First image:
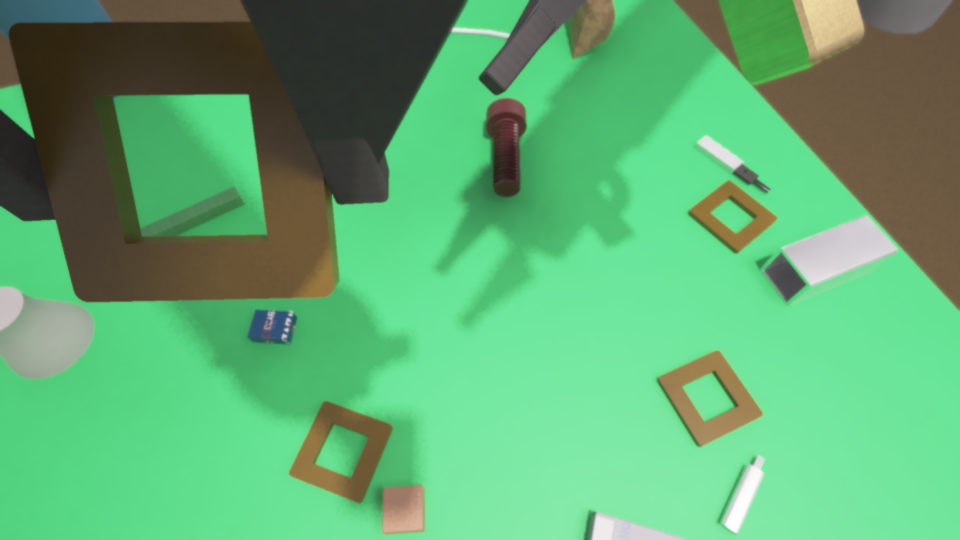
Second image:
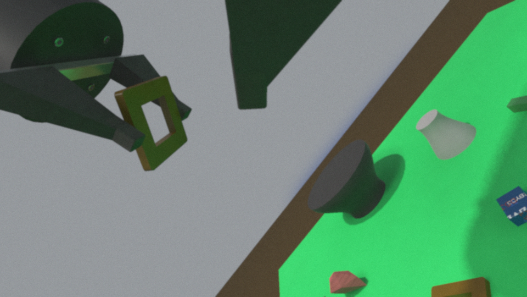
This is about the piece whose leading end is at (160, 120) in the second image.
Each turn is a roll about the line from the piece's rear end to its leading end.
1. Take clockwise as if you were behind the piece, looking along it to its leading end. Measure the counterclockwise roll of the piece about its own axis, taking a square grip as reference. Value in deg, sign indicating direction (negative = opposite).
-2
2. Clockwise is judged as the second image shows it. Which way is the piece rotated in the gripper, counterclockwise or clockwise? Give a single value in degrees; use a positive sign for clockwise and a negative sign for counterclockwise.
-2
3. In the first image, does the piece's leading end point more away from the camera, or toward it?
away
